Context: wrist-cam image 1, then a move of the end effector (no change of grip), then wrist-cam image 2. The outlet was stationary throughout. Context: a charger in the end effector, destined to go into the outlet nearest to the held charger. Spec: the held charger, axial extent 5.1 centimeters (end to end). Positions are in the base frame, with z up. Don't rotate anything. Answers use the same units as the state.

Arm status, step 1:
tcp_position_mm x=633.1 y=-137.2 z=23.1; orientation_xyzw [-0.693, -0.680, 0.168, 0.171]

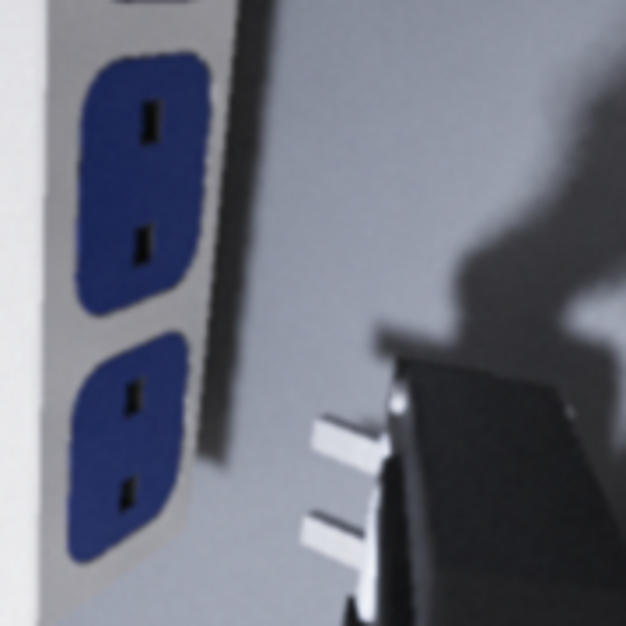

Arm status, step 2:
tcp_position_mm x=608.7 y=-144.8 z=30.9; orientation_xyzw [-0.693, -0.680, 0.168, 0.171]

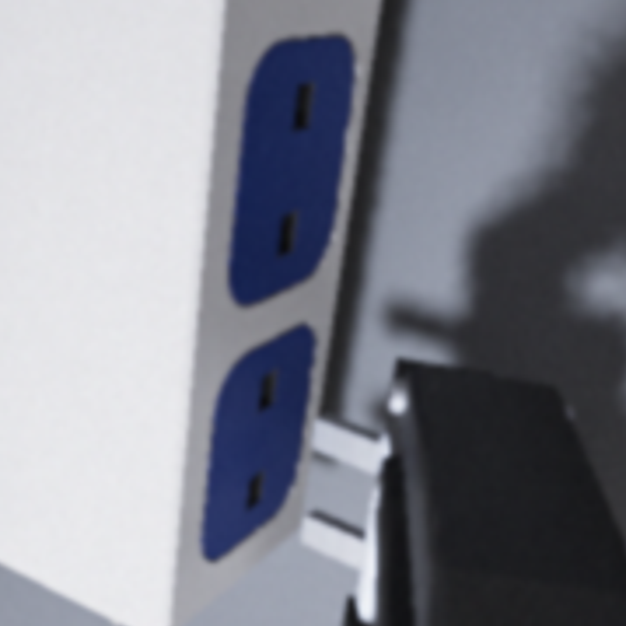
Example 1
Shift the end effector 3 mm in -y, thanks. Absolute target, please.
x=608.7 y=-147.8 z=30.9
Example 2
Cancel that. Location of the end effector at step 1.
x=633.1 y=-137.2 z=23.1
